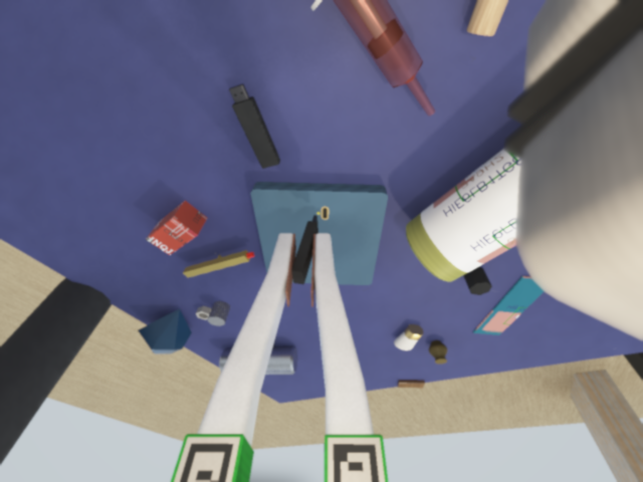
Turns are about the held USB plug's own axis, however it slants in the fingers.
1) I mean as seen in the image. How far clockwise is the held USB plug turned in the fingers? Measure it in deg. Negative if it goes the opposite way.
-2
